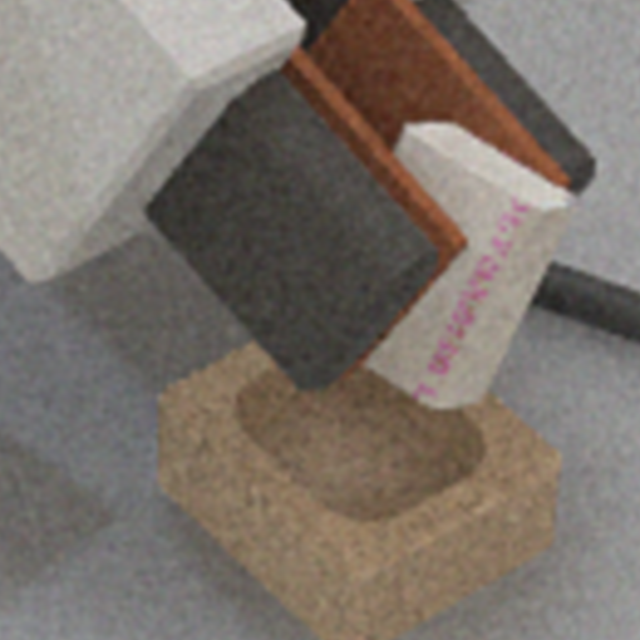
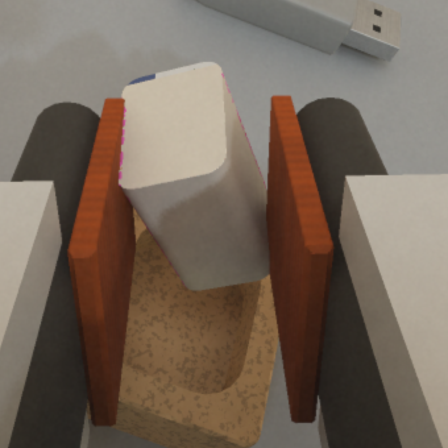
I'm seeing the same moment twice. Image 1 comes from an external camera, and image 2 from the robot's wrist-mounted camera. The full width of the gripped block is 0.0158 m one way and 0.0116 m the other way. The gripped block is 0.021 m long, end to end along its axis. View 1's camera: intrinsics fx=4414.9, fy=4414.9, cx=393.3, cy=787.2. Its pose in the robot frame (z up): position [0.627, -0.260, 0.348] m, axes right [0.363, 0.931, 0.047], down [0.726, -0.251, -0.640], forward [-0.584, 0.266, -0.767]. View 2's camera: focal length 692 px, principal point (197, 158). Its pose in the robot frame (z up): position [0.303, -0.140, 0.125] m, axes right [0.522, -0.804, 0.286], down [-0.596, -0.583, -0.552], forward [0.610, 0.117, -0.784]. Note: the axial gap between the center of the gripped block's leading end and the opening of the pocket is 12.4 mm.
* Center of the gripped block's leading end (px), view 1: (396, 363)
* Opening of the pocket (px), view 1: (359, 426)
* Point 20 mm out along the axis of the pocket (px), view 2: (237, 233)
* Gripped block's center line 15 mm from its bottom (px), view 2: (189, 159)
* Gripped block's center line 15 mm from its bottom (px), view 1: (463, 225)
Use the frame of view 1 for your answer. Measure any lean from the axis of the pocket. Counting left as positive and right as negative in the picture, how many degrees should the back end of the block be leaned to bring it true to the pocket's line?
22°
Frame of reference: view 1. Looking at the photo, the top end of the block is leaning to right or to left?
right
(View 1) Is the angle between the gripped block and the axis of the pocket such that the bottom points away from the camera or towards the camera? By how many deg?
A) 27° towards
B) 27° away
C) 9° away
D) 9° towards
A
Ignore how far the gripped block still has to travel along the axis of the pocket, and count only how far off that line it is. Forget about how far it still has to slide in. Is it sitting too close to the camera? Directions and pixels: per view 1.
Yes
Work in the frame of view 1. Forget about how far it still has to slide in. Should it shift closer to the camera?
No
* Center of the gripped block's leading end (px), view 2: (225, 230)
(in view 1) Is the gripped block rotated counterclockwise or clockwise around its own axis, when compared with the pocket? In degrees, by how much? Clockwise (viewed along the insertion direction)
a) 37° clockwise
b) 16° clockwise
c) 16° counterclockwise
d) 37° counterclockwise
c
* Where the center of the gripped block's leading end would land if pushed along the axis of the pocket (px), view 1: (390, 454)
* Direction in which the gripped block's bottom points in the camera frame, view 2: [0.30, 0.61, 0.74]
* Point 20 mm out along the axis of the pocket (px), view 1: (368, 277)
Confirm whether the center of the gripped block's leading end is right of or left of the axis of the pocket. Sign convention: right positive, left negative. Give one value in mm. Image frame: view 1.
3.1
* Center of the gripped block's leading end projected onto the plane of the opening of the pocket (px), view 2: (197, 272)
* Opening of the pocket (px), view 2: (188, 301)
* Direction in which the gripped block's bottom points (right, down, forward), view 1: [-0.42, 0.83, 0.36]
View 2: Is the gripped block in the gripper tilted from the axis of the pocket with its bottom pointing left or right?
Right
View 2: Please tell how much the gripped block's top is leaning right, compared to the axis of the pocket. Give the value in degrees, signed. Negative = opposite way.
-34
